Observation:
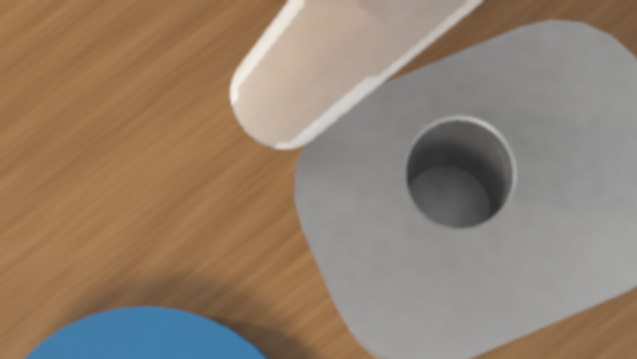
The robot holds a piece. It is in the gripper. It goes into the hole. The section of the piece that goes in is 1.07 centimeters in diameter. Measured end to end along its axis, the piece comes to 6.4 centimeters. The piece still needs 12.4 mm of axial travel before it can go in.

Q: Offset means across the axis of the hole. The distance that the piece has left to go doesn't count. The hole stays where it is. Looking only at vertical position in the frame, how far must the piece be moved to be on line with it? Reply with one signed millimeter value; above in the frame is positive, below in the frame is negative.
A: -5.0 mm
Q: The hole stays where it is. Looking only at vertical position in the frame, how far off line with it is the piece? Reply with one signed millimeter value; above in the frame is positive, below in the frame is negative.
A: +5.0 mm
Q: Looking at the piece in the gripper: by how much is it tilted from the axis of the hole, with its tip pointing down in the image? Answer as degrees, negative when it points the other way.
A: 1.3
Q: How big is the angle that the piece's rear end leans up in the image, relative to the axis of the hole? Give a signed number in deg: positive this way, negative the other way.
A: 1.3
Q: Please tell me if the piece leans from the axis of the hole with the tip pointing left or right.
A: left
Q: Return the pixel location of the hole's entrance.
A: (459,173)
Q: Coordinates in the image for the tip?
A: (277,101)
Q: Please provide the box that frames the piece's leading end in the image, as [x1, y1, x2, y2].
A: [233, 57, 319, 146]
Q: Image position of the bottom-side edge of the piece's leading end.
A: (277,146)
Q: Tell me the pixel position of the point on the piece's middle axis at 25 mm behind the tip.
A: (351,25)
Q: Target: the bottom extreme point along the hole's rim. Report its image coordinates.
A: (459,227)
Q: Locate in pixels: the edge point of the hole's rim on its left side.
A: (406,172)
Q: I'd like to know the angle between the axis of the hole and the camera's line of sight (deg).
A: 11.9°
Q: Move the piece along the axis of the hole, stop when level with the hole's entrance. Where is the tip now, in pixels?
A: (287,129)
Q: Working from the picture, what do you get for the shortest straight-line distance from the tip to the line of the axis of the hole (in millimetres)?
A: 21.4 mm
